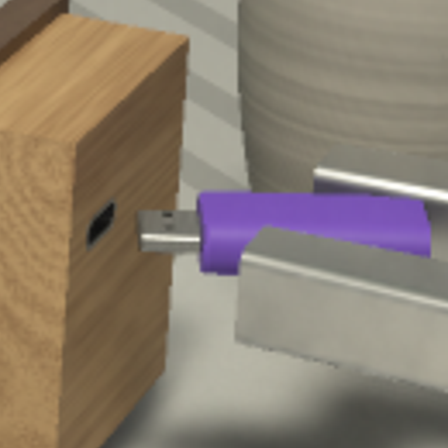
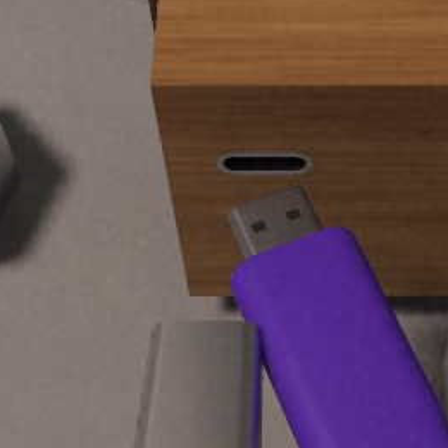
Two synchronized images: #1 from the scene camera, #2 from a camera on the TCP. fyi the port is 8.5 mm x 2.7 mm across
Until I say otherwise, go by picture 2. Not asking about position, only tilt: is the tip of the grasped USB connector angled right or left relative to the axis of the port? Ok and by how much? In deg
23.0° left
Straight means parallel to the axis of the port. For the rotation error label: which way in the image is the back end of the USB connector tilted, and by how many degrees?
Right, 23.0°
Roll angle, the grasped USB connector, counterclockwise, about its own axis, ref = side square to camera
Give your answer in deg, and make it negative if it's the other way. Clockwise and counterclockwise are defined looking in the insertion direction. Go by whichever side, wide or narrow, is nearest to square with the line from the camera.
-10.8
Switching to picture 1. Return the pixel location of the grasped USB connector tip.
[138, 230]
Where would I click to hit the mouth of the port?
[100, 224]
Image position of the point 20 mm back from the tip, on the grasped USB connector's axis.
[313, 235]
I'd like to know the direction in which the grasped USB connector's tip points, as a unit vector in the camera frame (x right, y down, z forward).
[-0.99, -0.04, -0.14]
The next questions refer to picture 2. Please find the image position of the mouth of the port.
[264, 163]
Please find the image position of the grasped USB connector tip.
[264, 200]
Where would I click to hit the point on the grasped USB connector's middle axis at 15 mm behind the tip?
[322, 326]
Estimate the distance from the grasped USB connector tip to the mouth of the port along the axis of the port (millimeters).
4.5
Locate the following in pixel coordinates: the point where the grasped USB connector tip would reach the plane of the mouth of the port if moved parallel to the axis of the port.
[265, 162]
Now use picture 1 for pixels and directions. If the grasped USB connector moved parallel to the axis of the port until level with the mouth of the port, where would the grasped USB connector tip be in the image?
[101, 223]
